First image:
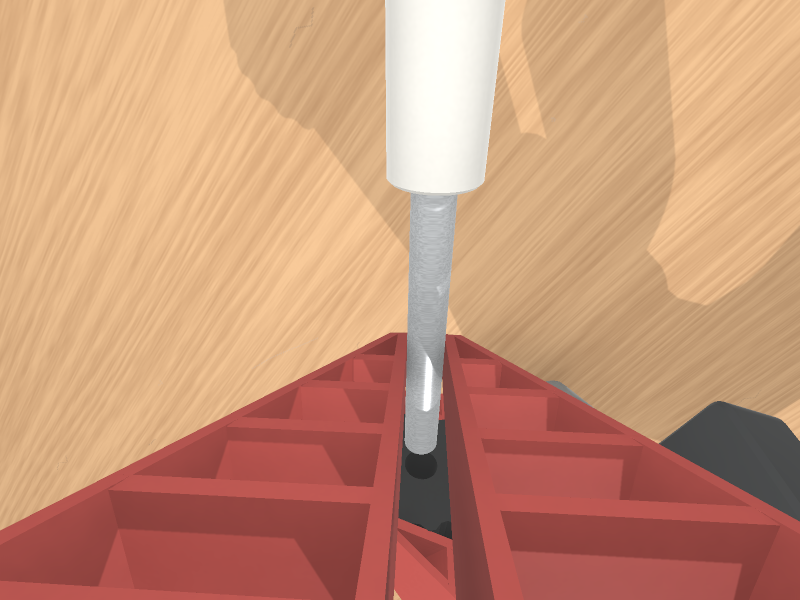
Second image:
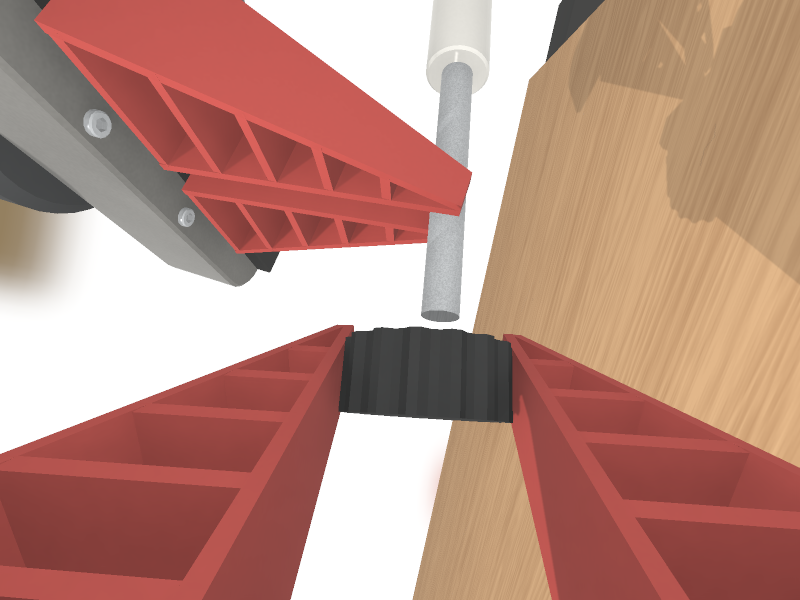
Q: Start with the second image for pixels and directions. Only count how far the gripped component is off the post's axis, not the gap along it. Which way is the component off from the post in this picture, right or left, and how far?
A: Left, 2.0 mm

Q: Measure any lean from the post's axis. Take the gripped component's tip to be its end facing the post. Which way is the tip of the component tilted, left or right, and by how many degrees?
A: Left, 2 degrees

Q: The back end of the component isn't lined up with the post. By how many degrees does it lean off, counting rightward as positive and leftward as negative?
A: +2°

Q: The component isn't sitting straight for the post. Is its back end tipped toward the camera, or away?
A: Away

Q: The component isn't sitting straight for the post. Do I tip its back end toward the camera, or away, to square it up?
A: Toward

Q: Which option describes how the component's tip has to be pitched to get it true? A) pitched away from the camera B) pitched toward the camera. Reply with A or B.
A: A
